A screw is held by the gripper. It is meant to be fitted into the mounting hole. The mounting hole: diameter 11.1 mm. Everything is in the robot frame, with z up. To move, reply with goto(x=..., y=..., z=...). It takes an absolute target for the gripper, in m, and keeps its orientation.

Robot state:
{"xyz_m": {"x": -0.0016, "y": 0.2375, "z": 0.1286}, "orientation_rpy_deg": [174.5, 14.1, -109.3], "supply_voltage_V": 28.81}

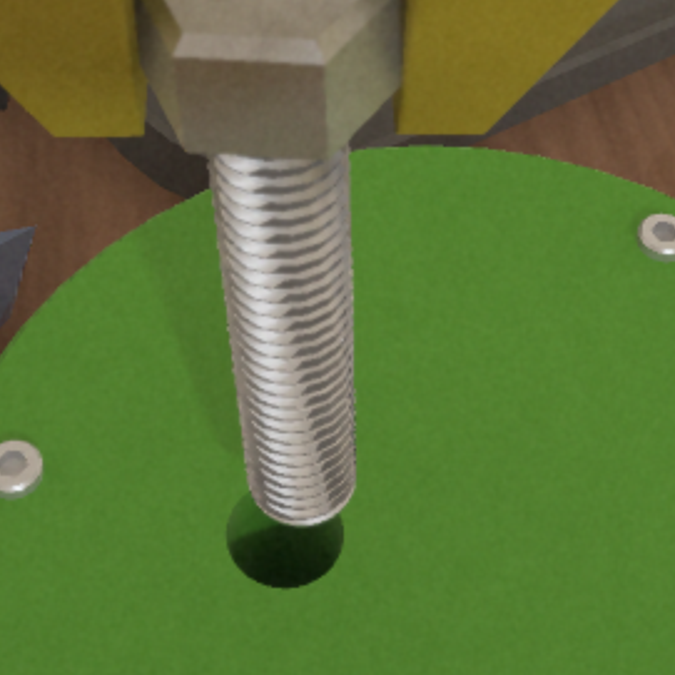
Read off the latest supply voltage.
28.81 V
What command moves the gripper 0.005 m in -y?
goto(x=-0.0016, y=0.2325, z=0.1286)
